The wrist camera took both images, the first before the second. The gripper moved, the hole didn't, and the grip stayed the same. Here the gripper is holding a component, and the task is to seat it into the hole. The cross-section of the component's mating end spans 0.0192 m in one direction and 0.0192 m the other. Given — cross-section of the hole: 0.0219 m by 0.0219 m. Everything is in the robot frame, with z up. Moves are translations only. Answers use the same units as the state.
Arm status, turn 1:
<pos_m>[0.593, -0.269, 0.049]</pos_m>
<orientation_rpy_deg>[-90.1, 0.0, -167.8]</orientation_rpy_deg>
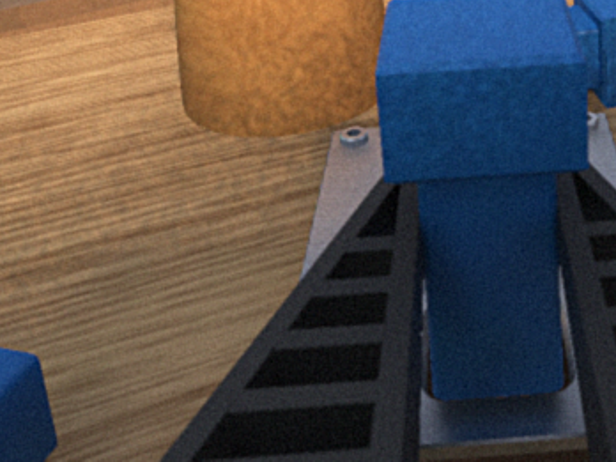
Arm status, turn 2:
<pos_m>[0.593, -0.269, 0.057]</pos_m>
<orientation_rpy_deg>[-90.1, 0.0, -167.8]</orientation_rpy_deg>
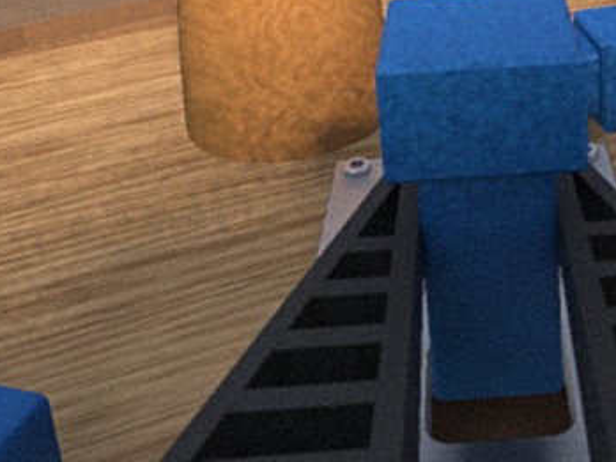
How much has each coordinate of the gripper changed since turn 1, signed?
[0.000, 0.000, 0.008]
